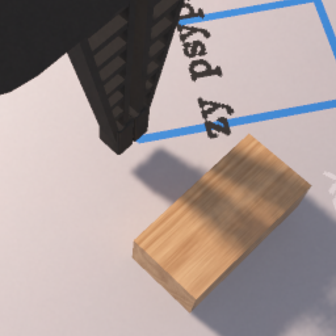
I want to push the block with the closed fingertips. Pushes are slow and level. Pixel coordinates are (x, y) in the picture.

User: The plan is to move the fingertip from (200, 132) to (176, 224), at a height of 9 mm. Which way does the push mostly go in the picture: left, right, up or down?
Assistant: down

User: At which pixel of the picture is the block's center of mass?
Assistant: (219, 222)

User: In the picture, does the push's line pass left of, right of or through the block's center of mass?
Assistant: Left of it

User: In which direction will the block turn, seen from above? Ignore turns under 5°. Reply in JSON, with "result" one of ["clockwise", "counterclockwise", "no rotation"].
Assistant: {"result": "counterclockwise"}
